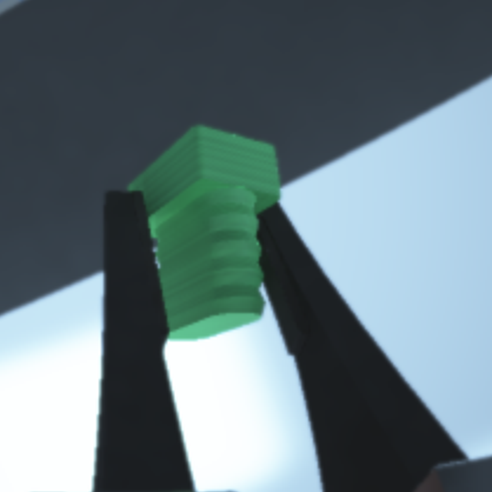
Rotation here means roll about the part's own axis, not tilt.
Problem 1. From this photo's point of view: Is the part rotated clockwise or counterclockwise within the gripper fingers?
clockwise

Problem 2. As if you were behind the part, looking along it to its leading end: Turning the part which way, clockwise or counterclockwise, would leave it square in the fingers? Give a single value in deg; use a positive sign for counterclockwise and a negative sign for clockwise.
19

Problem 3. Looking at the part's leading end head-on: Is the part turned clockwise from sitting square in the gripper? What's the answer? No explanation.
no

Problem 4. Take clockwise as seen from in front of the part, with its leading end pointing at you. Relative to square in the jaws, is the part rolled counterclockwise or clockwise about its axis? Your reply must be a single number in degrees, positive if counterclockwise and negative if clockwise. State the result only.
19
